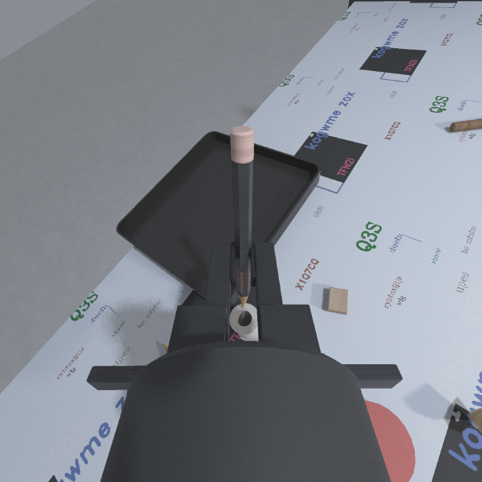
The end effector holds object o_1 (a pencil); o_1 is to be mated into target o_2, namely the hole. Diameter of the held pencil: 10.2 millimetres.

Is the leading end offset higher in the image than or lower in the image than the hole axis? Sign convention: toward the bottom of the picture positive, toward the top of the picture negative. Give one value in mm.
-8.2

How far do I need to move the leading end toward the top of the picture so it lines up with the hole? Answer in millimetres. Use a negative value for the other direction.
-8.2

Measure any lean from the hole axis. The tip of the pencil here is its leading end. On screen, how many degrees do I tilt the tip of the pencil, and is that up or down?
19°, up

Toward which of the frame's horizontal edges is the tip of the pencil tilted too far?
Toward the bottom edge

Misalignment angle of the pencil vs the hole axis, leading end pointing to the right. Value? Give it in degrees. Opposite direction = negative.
-10

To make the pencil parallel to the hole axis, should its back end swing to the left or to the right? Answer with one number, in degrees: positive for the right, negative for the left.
-10

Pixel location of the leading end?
(243, 307)

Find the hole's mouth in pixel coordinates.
(244, 318)

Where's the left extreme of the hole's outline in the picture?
(236, 318)

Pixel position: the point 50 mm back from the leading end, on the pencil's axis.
(243, 266)

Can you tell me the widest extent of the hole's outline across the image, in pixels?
16 px

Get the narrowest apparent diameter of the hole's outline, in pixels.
15 px

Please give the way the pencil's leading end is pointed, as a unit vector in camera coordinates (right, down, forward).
[0.01, 0.74, 0.67]

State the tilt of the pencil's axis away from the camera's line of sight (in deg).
32°

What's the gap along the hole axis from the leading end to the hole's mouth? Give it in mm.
Can't tell exactly at this size: roughly 0 to 7 mm. A closer look would settle it.

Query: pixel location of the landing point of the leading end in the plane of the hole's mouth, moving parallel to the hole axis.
(243, 308)
